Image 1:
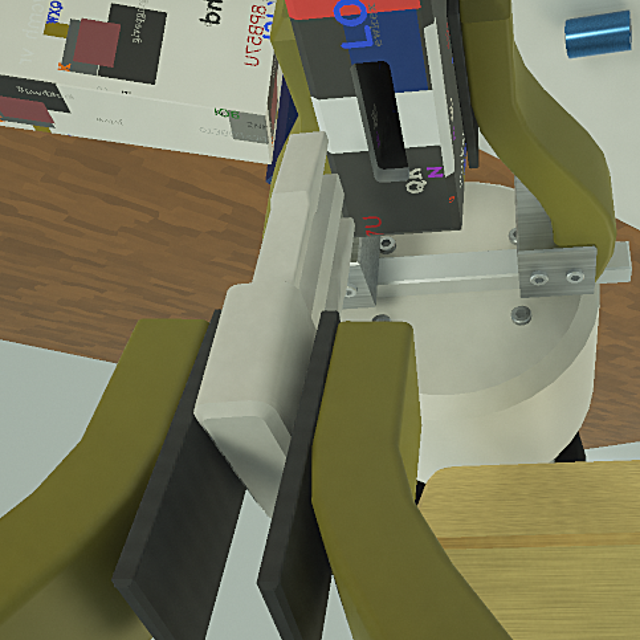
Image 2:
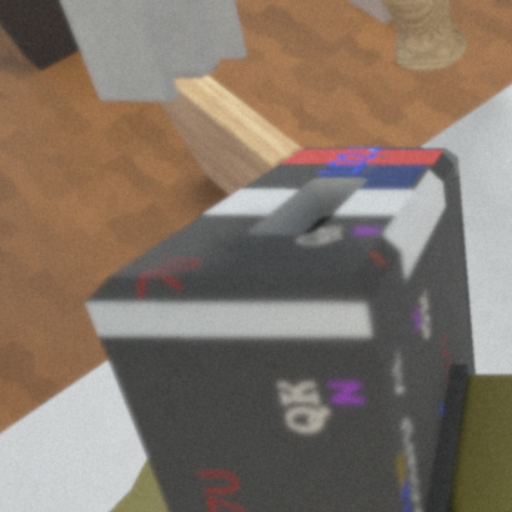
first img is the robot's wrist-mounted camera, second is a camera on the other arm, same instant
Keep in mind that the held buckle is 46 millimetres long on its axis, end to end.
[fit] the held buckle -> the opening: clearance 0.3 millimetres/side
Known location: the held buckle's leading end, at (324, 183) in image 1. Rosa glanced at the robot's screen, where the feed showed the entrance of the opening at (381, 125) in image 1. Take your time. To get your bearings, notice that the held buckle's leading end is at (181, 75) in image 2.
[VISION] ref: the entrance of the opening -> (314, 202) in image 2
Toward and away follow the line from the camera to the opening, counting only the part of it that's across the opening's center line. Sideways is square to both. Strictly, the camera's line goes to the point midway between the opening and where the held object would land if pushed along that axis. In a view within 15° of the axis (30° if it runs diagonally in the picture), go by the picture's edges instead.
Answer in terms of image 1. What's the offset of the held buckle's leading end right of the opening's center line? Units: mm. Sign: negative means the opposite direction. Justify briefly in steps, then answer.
Tip at (324, 183), opening at (381, 125)
Gap along the axis ≈ 10.2 mm
Pushed straight in, it lands at (335, 144)
Its miss has a component of 41.0 px left
Scale that way ≈ 7.1 px/mm
Offset = 41.0 / 7.1 = 5.8 mm
Final answer: -5.8

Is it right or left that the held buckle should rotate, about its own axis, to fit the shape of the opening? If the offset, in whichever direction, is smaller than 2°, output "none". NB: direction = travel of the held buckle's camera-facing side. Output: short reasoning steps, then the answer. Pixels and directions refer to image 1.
Across its tip, its midline runs from (307, 185) to (341, 181)
Matched to the opening, that would run from (306, 184) to (341, 182)
So it's rolled about 1° left
Final answer: none

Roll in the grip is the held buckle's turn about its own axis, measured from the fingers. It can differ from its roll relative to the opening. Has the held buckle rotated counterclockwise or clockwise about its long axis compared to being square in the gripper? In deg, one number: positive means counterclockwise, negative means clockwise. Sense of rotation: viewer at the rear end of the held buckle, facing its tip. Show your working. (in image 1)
Across its tip, its midline runs from (307, 185) to (341, 181)
Square in the fingers, that would run from (306, 183) to (341, 183)
So it's rolled about 6° counterclockwise
Final answer: 6

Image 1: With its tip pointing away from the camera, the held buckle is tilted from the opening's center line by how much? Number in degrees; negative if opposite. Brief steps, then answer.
Tip at (324, 183)
30 mm back along its center line: (291, 349)
If it were straight, that would be at (282, 332)
The difference has a component of 15.1 px farther from the camera
At about 6.21 px/mm, that's 15.1 / 6.21 = 2.4 mm
Its rear end leans asin(2.4 / 30) = 5° that way, so its tip points closer to the camera
Final answer: -5

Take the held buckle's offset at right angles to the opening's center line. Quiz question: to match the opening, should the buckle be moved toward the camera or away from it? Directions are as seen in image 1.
Toward it

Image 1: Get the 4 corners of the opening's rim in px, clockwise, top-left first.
(349, 63), (388, 60), (410, 180), (375, 183)

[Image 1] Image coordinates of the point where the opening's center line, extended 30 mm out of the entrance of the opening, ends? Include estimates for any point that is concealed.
(355, 254)

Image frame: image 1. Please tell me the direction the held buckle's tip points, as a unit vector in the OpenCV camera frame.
[0.01, -0.80, 0.59]

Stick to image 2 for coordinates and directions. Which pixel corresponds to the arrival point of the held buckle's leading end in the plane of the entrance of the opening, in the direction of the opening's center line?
(218, 209)

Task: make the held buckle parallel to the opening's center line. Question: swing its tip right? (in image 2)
No

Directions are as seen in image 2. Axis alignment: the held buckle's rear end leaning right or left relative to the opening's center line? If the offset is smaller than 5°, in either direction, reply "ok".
ok
